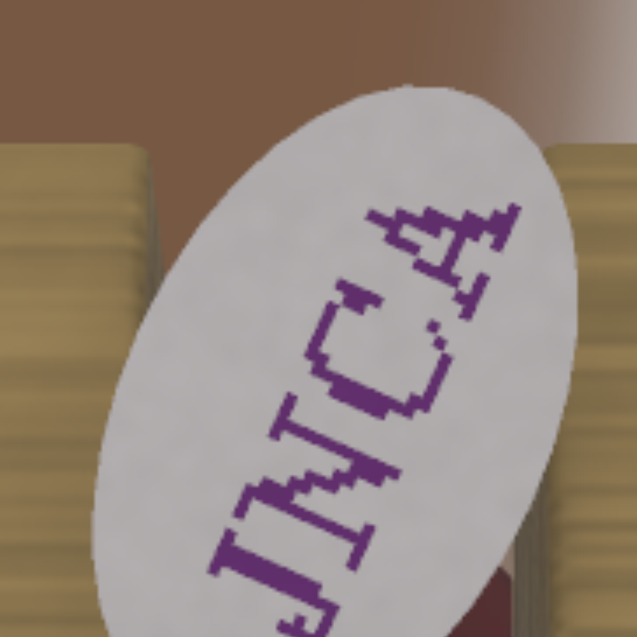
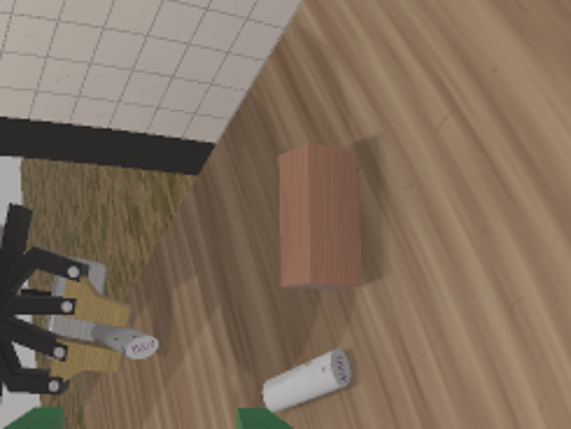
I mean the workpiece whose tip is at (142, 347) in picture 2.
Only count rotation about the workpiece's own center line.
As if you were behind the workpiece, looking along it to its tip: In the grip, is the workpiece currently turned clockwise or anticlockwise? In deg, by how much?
24° clockwise
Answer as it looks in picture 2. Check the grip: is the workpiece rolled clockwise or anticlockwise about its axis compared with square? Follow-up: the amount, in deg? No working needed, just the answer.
24° anticlockwise
